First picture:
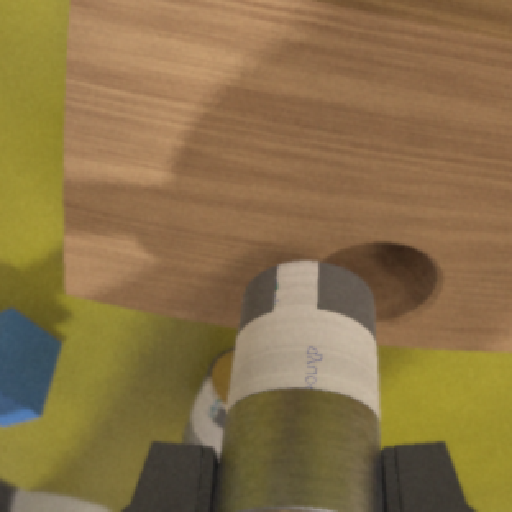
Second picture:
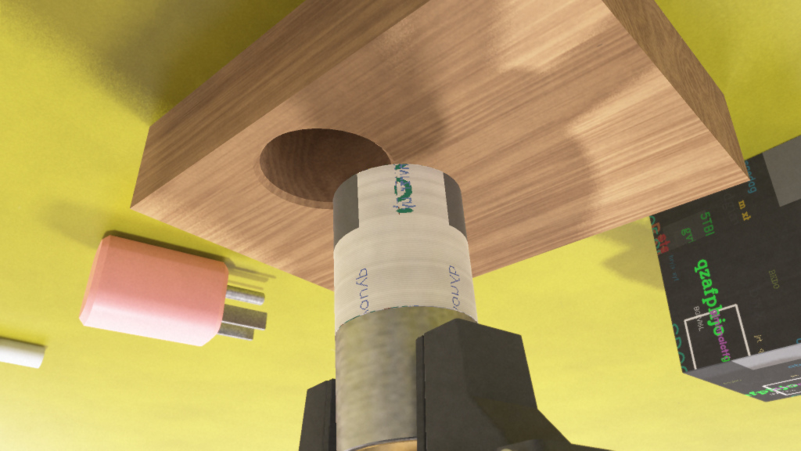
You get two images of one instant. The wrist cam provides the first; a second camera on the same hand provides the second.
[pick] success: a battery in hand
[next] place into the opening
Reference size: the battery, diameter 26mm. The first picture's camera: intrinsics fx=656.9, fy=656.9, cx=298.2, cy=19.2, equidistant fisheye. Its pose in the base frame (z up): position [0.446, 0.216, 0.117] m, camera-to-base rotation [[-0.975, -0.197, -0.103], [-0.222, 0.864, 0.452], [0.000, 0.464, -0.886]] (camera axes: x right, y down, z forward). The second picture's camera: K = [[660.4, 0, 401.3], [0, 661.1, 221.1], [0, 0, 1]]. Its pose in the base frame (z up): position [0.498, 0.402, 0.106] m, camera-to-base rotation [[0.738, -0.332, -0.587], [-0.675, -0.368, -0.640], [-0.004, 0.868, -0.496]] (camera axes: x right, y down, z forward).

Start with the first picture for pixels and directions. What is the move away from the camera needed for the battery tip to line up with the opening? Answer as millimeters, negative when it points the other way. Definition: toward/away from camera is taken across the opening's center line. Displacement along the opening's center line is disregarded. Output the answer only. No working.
10
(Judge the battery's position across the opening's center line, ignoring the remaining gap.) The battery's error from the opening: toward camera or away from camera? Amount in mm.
Toward camera, 10 mm.
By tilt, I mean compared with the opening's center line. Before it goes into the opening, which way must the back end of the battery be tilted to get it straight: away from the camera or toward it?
The back end must be tilted 3° away from the camera.
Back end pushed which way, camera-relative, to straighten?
Away from the camera.
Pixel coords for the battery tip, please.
(308, 304)
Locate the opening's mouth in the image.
(373, 289)
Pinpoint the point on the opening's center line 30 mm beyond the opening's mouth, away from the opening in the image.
(385, 406)
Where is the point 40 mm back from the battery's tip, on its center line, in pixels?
(299, 484)
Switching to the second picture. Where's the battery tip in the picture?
(397, 199)
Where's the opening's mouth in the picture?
(325, 172)
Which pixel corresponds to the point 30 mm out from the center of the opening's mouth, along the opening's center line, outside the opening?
(316, 299)
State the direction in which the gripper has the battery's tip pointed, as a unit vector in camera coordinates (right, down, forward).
[-0.06, -0.86, 0.50]
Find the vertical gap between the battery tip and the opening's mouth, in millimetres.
11 mm
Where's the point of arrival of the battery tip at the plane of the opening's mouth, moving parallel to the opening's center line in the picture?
(397, 155)
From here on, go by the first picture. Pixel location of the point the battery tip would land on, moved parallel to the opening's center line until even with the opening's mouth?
(307, 263)
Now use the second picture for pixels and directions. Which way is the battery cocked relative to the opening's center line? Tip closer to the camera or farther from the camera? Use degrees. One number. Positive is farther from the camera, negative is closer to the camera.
1
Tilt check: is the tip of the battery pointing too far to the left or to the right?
left
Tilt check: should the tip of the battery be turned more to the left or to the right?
right
